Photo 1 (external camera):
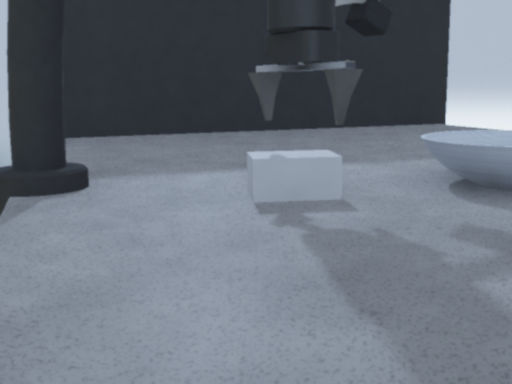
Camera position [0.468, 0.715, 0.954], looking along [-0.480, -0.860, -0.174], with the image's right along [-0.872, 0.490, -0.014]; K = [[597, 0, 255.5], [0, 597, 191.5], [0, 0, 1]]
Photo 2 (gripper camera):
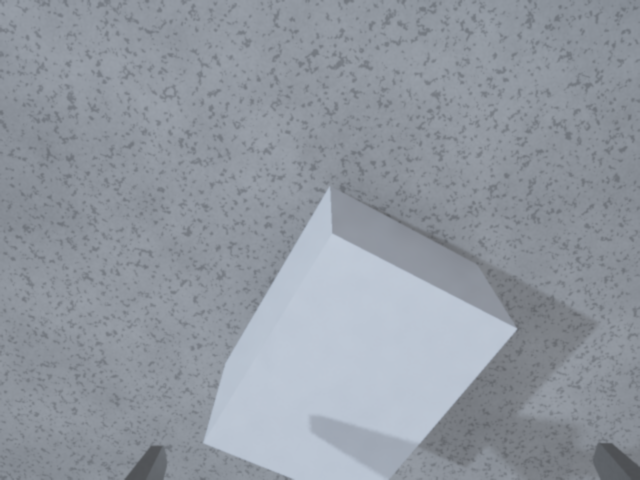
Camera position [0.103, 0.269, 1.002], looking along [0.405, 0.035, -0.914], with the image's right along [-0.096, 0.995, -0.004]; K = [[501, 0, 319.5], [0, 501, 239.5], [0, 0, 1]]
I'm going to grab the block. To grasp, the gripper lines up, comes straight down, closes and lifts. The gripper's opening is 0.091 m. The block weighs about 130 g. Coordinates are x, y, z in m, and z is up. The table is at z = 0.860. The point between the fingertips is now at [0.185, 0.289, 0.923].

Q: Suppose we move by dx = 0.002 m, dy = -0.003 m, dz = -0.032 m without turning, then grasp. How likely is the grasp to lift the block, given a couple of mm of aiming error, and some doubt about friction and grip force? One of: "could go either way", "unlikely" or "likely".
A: could go either way

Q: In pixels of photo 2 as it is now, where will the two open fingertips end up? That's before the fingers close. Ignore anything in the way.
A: [187, 364] and [522, 361]
